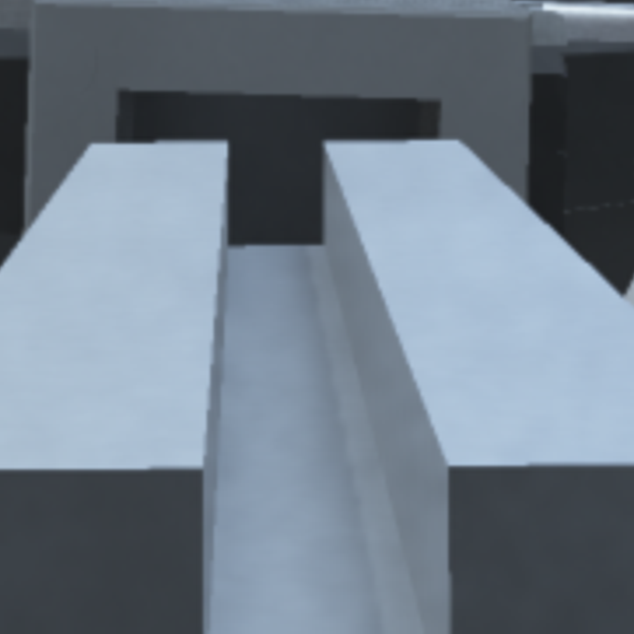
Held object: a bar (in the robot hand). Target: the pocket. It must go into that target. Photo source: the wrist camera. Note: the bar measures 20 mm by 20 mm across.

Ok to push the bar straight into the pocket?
No. Swing the bar's tail end 2 degrees toward the bottom of the picture, pivoting on its tip. Twist it 2 degrees clockwise, as seen from its tail end. Then guide it straight in.

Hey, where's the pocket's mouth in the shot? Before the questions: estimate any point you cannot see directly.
(274, 257)

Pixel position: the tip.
(276, 327)

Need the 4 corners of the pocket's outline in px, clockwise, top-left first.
(117, 89), (441, 99), (431, 425), (106, 415)

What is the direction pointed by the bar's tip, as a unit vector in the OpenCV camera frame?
[-0.02, 0.06, 1.00]

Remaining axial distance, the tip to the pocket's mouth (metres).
Hard to tell from nearly end-on: roughly 0.0140 to 0.0300 m. A side view would help.

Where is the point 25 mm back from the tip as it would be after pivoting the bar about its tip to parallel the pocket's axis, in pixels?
(278, 450)

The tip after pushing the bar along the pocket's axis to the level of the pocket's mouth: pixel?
(275, 250)
